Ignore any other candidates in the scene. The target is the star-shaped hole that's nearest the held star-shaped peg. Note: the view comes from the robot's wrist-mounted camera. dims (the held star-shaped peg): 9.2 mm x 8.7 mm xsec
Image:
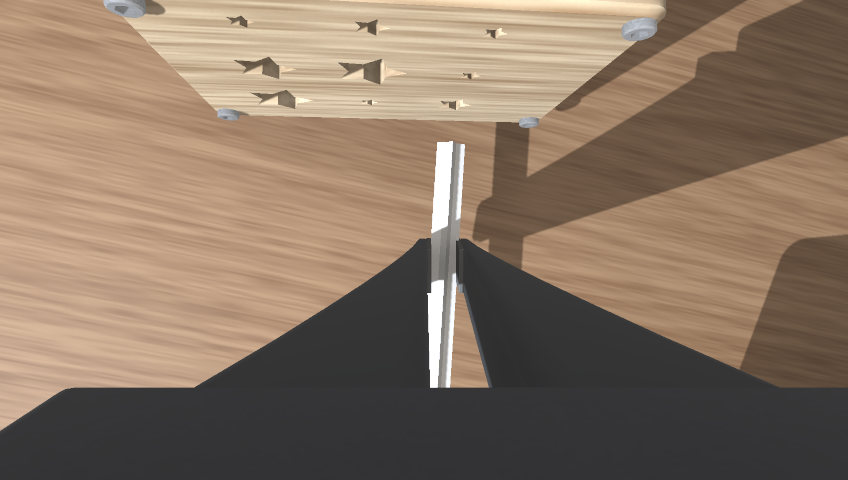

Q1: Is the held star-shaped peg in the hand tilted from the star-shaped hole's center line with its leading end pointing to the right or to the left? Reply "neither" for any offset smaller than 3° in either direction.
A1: right
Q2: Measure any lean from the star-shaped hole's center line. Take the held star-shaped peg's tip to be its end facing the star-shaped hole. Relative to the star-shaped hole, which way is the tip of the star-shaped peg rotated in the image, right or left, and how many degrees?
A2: Right, 4 degrees
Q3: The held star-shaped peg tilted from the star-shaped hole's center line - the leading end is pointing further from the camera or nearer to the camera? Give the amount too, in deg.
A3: 1° further
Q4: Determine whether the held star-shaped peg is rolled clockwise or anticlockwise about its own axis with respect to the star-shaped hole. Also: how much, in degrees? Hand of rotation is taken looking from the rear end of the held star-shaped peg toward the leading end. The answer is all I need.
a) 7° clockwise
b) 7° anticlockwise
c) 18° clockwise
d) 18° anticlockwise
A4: d
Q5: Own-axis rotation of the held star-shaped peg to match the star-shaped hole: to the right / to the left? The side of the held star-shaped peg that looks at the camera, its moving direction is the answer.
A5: right
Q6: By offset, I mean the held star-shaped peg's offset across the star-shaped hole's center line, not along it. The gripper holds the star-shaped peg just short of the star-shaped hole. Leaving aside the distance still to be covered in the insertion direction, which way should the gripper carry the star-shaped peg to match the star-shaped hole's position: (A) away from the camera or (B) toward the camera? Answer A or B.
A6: B
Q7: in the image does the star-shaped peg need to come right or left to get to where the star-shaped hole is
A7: right
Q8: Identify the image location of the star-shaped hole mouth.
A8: x=453, y=104
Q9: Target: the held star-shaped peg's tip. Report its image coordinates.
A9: x=450, y=144
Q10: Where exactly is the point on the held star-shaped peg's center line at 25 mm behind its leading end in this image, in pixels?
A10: x=445, y=219
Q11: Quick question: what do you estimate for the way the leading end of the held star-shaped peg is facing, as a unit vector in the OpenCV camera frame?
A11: [0.06, -1.00, 0.04]
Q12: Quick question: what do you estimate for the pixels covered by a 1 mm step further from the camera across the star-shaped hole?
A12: 1.0
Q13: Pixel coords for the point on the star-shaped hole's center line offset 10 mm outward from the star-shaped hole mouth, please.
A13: x=453, y=136
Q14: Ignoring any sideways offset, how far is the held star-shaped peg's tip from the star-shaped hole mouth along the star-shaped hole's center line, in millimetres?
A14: 10.8 mm
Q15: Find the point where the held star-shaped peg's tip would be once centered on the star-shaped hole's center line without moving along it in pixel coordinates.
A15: x=453, y=138
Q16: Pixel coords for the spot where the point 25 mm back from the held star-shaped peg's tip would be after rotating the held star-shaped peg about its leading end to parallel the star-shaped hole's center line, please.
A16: x=451, y=219
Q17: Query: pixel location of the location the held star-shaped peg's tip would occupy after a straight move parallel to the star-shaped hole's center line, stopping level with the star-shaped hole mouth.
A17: x=450, y=111
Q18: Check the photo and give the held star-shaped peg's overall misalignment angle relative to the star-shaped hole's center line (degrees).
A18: 4
